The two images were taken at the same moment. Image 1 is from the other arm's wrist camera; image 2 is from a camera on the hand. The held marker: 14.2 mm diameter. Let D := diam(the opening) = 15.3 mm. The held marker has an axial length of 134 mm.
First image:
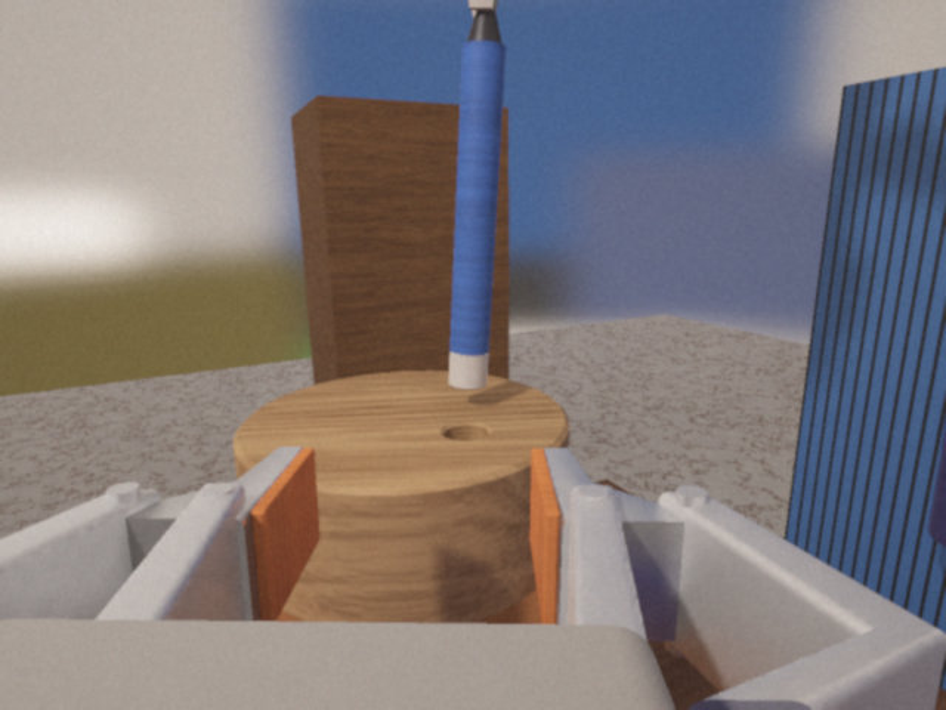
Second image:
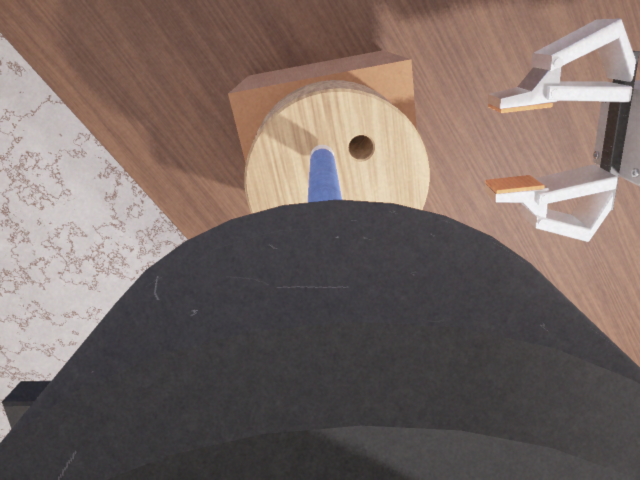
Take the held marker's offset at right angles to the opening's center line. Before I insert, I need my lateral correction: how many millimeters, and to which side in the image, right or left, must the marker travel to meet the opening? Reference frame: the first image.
1 mm, left

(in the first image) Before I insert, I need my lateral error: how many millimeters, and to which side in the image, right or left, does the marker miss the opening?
1 mm, right

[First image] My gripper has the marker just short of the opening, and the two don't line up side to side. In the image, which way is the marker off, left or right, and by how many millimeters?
Right, 1 mm

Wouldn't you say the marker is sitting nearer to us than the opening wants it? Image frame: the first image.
No

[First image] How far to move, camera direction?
24 mm toward the camera.

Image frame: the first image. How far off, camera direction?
24 mm too far from the camera.

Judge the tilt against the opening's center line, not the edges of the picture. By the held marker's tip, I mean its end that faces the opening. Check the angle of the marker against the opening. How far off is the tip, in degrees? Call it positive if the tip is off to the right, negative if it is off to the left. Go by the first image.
-4°
